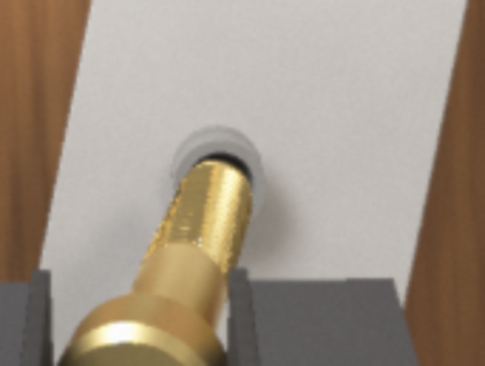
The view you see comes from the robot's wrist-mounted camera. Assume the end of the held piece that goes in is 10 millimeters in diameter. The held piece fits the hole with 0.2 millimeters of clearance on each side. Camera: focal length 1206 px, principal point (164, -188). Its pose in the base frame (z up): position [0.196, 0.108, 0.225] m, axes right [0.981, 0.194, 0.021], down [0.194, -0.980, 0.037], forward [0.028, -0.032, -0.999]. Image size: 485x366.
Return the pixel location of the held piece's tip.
(215, 198)

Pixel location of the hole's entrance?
(220, 186)

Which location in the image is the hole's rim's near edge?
(213, 152)

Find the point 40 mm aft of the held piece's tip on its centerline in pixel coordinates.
(160, 343)

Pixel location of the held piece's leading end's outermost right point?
(252, 193)

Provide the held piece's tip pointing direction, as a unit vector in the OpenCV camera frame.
[0.17, -0.03, 0.98]

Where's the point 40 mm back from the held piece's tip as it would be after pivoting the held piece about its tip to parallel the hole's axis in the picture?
(242, 348)

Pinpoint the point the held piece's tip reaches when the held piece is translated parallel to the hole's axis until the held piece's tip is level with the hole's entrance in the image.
(204, 134)

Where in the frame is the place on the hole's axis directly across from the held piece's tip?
(234, 259)

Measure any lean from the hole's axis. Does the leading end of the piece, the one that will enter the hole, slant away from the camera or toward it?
away

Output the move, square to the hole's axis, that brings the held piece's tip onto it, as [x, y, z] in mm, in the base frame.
[3.9, -7.3, 0.0]

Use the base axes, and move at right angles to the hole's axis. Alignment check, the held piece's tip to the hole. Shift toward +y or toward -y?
-y

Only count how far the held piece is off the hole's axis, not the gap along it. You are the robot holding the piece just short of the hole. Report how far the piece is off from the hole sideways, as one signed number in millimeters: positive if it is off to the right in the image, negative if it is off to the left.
-0.9 mm

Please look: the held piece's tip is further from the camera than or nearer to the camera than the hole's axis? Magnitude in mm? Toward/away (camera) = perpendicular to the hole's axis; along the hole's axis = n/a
Nearer, 8.2 mm

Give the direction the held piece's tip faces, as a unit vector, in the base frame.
[0.19, 0.03, -0.98]

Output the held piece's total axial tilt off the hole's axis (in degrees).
11.1 degrees
